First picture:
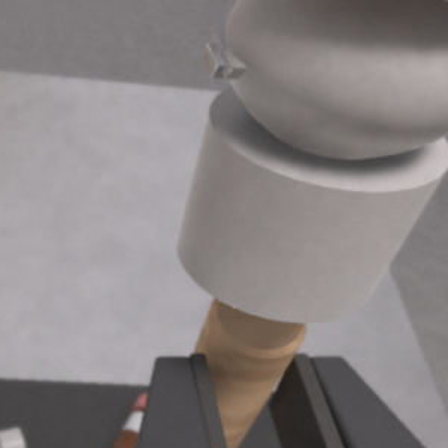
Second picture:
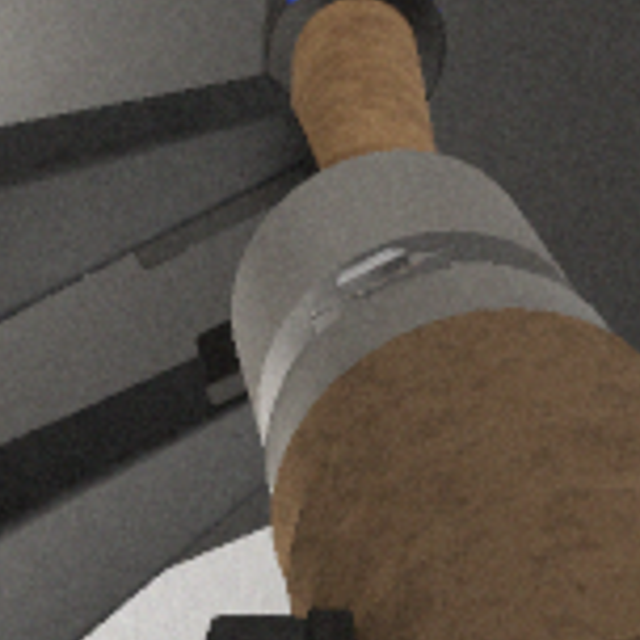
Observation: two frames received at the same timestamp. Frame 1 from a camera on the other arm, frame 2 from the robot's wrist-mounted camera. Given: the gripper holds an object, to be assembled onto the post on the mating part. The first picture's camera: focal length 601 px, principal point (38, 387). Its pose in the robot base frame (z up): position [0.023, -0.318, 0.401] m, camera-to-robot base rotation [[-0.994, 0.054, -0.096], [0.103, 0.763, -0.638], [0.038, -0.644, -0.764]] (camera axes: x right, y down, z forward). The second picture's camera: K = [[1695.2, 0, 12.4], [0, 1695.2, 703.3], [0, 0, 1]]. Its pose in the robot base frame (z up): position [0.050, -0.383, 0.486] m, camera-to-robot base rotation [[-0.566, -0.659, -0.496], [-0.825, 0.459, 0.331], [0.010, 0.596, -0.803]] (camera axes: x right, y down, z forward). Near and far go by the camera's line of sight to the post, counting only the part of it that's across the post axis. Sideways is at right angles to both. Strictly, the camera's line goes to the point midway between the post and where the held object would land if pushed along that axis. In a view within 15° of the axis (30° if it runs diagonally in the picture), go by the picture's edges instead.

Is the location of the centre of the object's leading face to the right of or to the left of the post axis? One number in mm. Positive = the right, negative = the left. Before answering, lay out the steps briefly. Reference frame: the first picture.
Leading end at (272, 257), post at (259, 315)
Gap along the axis ≈ 10.8 mm
Pushed straight on, it lands at (247, 311)
Its miss has a component of 12.4 px to the left
Scale that way ≈ 7.18 px/mm
Offset = 12.4 / 7.18 = 1.7 mm
=> -1.7
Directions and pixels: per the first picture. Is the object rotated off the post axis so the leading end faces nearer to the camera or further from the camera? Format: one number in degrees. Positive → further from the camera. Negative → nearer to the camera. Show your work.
If it were straight, the object would be seen about 48° from end-on
It's seen about 56° from end-on
Its rear end leans 56 - 48 = 8° further from the camera, so its leading end points nearer to the camera
=> -8
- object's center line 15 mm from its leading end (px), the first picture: (317, 148)
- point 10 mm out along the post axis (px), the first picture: (283, 266)
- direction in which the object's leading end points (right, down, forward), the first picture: [-0.04, 0.65, 0.76]
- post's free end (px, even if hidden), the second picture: (374, 264)
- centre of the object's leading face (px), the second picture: (382, 298)
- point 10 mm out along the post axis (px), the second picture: (378, 313)
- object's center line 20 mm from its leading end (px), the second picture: (433, 408)
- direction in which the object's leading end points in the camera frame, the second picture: [-0.01, -0.60, 0.80]
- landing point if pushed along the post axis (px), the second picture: (376, 246)
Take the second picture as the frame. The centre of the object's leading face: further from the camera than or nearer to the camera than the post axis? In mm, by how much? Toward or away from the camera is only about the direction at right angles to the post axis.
1.7 mm nearer
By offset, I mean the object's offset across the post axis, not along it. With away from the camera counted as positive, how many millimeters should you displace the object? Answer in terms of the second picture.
1.7 mm
